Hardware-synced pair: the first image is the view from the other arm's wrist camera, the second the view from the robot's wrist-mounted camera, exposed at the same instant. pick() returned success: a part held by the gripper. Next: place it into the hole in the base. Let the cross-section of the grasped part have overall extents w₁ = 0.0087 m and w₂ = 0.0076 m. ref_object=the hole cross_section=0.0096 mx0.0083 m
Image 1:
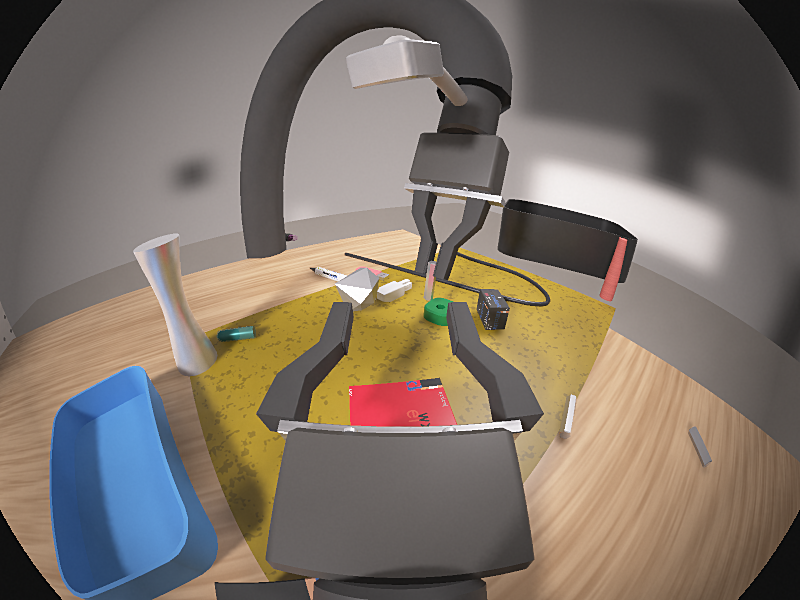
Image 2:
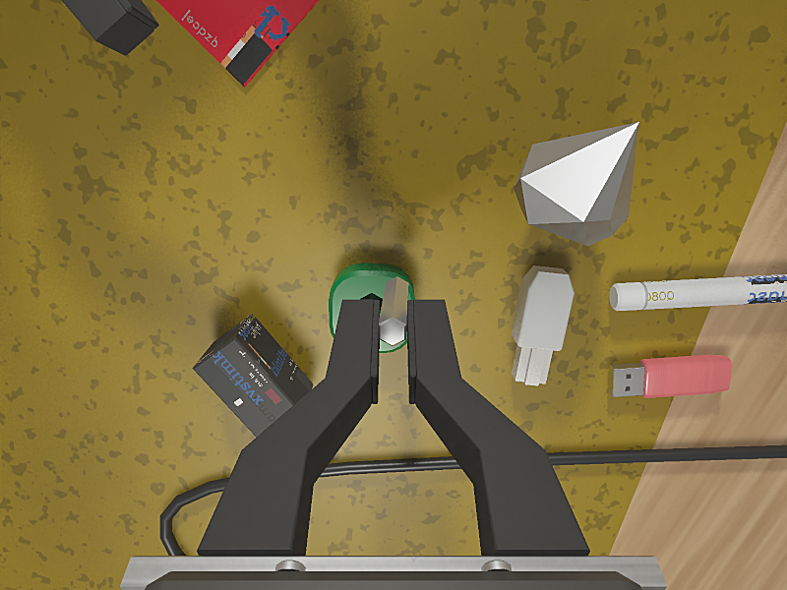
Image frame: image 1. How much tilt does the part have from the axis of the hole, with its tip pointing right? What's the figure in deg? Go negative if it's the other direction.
-3
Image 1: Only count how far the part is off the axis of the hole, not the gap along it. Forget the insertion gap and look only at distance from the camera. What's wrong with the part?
Too close to the camera.
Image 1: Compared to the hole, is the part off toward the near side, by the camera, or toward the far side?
Toward the near side, 4 mm.
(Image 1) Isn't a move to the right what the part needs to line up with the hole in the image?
Yes
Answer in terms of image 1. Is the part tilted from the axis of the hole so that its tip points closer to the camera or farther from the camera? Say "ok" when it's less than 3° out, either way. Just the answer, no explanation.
ok
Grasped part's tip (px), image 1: (428, 298)
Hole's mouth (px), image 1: (440, 306)
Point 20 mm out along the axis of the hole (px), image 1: (442, 287)
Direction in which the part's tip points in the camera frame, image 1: [-0.08, 0.87, 0.48]
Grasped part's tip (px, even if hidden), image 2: (397, 288)
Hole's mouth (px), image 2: (371, 305)
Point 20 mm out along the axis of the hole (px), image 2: (369, 325)
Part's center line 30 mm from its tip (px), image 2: (393, 323)
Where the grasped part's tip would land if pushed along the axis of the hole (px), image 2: (396, 280)
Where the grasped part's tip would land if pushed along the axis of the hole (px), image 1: (427, 307)
